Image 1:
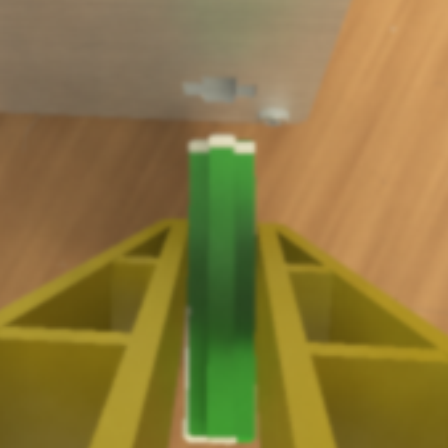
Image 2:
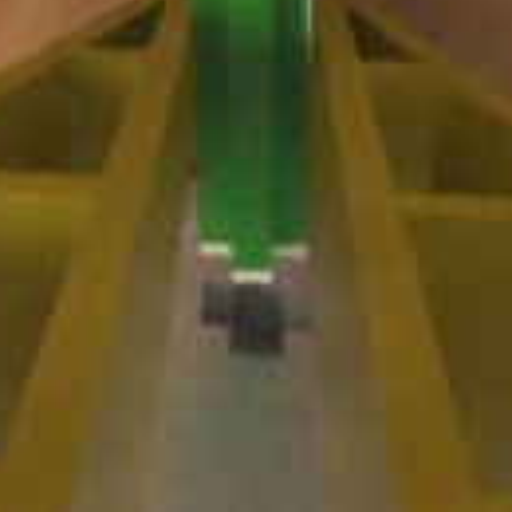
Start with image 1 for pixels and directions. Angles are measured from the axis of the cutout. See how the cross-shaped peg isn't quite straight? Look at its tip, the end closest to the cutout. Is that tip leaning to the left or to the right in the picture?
Left

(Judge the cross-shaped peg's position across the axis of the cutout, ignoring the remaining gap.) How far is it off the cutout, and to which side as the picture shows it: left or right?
0.7 mm to the right

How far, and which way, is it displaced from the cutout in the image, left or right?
0.7 mm right

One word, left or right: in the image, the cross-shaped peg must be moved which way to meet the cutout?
left

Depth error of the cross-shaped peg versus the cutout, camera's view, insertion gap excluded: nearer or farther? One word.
farther

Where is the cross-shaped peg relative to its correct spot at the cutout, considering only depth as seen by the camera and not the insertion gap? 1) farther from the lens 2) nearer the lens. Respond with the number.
1
